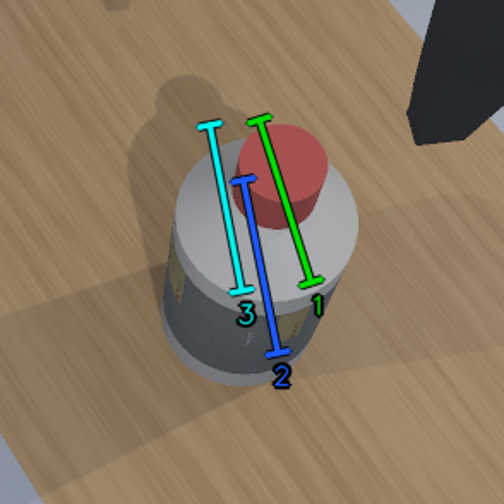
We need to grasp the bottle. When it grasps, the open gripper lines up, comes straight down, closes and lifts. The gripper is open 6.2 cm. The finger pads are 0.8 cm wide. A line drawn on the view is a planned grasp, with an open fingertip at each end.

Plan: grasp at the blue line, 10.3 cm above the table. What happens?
A finger hits the bottle on the way in.
